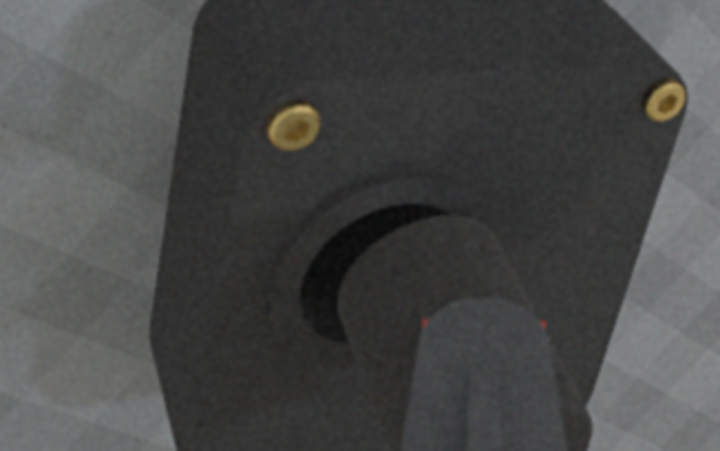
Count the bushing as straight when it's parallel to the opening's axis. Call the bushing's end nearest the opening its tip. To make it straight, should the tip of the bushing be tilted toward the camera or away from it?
The tip should be tilted 4° away from the camera.

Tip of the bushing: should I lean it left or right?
Left.

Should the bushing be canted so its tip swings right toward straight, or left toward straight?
Left

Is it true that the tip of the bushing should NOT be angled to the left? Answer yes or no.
no

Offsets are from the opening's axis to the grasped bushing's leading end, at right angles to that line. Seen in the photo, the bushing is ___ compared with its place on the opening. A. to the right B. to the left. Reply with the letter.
A

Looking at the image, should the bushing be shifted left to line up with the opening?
Yes

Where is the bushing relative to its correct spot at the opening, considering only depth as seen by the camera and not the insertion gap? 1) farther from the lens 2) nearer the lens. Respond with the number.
1

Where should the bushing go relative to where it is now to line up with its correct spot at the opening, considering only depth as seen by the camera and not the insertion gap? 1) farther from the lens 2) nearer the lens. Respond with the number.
2
